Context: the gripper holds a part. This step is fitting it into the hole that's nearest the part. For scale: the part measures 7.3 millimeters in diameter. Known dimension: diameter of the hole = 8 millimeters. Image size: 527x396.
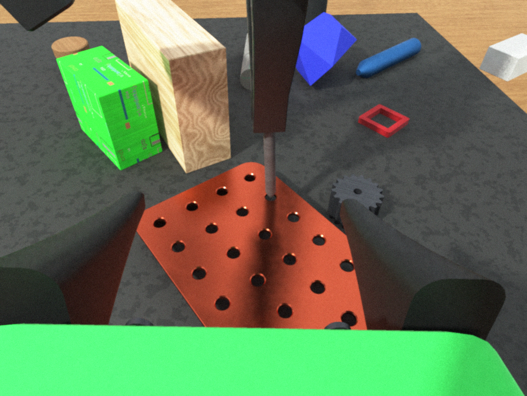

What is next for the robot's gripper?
Tilt the part's top 3 deg right and 5 deg toward the camera, pivoting on its tip. Then guide it straight in.
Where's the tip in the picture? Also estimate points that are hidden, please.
x=270, y=196
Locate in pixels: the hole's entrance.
x=270, y=196
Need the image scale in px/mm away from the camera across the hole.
1.0
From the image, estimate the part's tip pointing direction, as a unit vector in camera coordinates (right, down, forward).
[0.03, 0.76, 0.64]
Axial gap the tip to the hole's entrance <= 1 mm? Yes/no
yes
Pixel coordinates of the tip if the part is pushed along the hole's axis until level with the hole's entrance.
x=270, y=196
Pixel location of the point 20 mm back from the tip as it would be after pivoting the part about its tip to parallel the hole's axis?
x=272, y=174
